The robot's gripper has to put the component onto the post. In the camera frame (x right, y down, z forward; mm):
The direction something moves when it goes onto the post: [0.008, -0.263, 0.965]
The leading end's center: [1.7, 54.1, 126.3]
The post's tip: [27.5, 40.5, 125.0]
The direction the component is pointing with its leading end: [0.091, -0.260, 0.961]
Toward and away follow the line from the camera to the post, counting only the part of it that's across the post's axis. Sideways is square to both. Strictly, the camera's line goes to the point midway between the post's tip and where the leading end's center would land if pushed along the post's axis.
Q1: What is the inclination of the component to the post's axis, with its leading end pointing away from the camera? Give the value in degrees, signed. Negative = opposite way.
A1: +1
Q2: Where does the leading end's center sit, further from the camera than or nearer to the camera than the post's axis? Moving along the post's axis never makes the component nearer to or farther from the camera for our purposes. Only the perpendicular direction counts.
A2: further
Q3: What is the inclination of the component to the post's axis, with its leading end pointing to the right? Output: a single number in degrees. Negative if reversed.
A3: +5
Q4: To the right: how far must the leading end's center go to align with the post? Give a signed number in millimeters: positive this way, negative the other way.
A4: +27.7
